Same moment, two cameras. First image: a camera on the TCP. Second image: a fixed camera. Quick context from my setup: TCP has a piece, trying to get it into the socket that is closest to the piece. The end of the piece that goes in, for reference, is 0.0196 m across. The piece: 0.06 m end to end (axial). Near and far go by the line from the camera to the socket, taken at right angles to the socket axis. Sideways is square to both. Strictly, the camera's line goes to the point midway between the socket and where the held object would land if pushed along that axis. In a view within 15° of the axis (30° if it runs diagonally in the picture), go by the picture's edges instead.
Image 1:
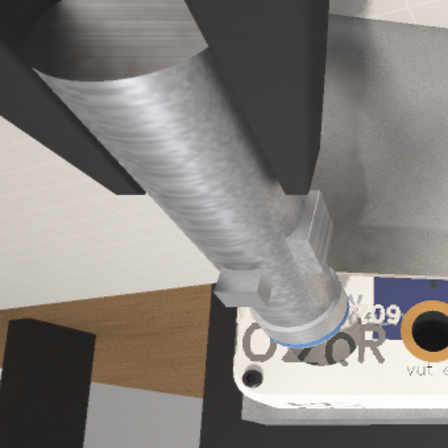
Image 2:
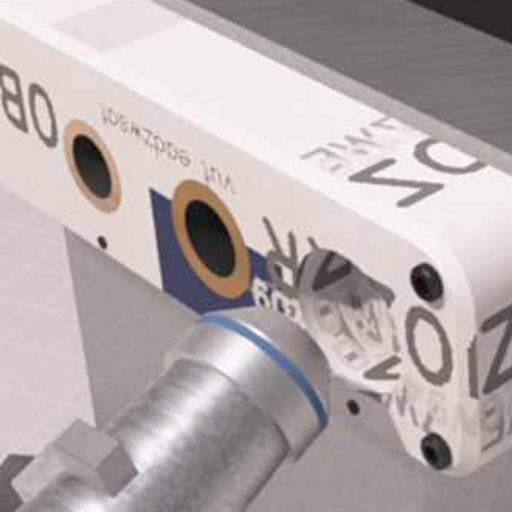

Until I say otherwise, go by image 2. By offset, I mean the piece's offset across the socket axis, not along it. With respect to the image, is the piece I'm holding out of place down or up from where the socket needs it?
up

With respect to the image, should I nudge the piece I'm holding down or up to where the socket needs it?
down

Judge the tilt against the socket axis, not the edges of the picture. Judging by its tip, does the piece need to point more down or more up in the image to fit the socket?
down

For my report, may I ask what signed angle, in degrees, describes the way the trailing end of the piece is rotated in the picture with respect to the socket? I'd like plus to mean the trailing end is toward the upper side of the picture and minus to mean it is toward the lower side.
-18°

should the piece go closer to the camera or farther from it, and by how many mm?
farther from the camera, 1 mm

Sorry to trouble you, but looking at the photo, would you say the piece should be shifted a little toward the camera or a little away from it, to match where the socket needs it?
away
